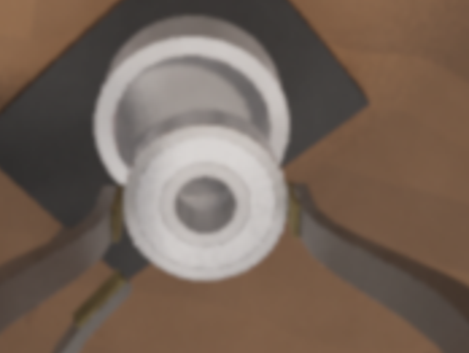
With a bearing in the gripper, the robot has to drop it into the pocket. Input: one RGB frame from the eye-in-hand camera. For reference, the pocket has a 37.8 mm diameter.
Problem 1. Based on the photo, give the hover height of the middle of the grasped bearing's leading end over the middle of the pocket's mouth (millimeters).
4.6 mm
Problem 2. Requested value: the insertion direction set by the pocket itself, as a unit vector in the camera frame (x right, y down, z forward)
[0.00, -0.52, 0.85]
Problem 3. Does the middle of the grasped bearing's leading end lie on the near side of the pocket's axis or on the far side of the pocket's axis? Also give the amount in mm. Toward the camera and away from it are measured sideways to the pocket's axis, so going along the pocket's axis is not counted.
Far side, 12.0 mm
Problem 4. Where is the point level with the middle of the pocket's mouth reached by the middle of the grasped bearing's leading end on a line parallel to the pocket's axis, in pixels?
[204, 173]
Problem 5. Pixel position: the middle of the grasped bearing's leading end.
[205, 182]
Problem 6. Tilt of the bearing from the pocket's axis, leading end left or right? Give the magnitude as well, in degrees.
Right, 0.2°
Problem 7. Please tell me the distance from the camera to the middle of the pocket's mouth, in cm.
16.8 cm
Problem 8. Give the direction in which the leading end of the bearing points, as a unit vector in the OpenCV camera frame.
[0.00, -0.35, 0.94]
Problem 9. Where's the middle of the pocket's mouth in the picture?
[191, 130]
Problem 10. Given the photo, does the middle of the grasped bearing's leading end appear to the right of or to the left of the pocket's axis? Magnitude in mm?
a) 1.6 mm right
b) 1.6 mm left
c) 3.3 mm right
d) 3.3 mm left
c
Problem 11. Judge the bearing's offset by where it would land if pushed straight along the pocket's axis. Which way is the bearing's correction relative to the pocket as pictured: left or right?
Left
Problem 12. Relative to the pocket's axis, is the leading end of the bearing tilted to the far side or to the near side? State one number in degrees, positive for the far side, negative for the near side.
11.0
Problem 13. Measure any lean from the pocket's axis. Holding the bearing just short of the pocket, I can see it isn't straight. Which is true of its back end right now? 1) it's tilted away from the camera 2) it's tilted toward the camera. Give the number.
2
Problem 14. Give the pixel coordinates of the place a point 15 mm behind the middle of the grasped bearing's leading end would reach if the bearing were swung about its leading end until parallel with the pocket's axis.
[205, 215]
